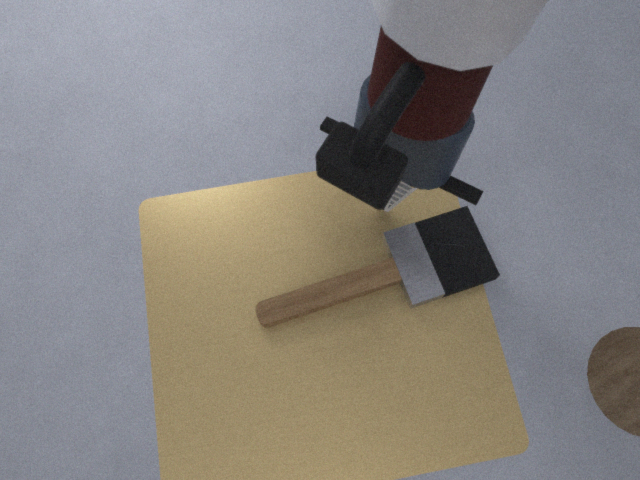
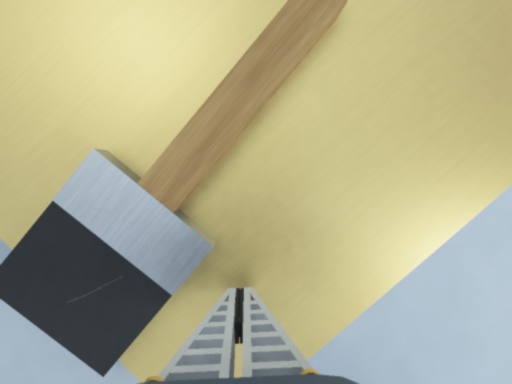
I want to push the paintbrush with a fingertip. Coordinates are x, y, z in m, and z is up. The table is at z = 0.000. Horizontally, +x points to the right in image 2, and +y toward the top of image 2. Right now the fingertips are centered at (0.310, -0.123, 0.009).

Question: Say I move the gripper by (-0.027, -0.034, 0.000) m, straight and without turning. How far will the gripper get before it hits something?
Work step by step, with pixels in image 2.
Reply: Path of the gripper's tip: (240, 297) to (176, 377)
Height above the table: 0.009 m to 0.009 m
Nothing is in the way.
Answer: All the way

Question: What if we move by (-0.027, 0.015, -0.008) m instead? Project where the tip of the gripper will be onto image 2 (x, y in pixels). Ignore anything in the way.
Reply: (178, 257)

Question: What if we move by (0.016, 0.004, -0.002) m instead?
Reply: (278, 286)

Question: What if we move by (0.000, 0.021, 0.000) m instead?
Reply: (240, 248)
